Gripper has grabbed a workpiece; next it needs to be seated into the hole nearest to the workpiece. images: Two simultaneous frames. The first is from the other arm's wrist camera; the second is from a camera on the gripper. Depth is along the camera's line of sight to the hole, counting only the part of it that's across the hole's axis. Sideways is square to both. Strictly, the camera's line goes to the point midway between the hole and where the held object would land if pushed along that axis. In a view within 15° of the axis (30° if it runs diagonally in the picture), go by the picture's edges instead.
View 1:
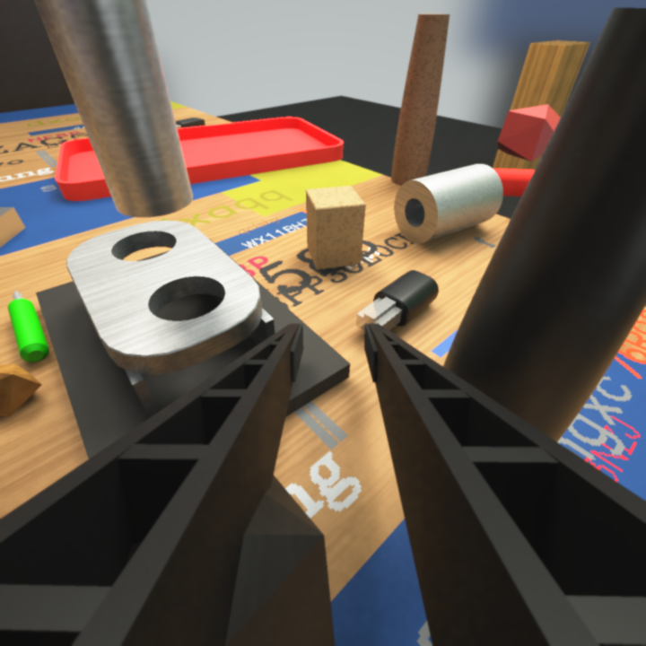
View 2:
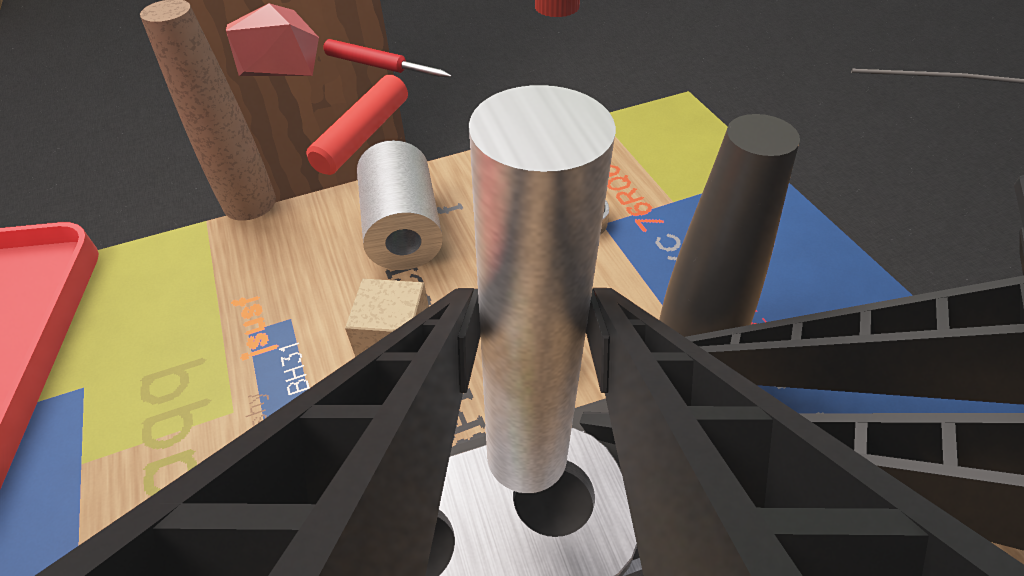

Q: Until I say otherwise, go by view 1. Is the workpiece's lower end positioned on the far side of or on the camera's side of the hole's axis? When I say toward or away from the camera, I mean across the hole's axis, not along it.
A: Far side
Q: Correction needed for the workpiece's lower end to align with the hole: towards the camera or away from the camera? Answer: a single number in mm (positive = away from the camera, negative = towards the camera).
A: -7.6
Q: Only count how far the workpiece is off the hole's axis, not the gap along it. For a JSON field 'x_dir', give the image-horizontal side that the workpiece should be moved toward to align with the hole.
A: right
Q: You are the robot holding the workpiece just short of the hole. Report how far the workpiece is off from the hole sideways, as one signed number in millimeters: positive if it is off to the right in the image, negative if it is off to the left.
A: -0.8 mm
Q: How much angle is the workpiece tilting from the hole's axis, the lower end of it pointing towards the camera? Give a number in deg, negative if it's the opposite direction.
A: -1.7
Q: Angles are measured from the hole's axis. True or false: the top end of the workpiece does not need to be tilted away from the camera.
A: False
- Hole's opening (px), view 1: (187, 296)
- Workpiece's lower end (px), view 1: (155, 200)
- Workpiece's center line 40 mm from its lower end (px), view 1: (97, 13)
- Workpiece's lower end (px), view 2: (527, 454)
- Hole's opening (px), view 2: (553, 495)
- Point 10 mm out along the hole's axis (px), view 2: (554, 480)
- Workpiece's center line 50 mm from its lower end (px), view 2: (532, 336)
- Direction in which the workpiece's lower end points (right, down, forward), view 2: [-0.01, 0.66, 0.75]
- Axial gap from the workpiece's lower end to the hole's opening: 28.8 mm
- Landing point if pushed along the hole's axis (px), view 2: (527, 501)
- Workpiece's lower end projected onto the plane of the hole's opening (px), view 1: (181, 284)
